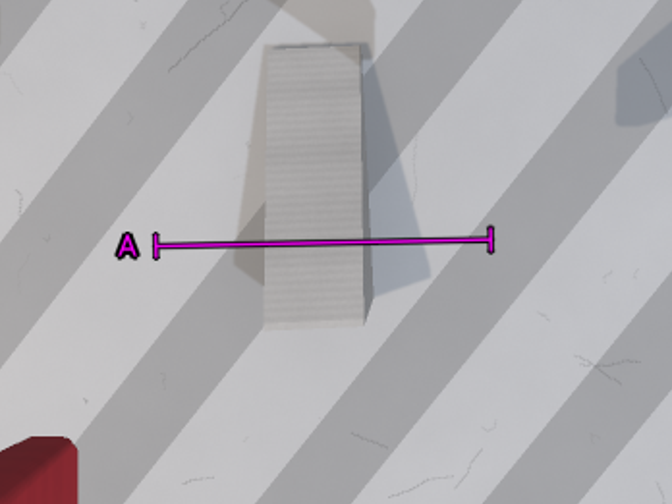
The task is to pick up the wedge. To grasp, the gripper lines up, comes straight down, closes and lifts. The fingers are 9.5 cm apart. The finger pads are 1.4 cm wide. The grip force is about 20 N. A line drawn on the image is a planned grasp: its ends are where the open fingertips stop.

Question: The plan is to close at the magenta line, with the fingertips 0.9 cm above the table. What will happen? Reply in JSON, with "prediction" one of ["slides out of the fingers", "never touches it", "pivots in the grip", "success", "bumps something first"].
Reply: {"prediction": "success"}
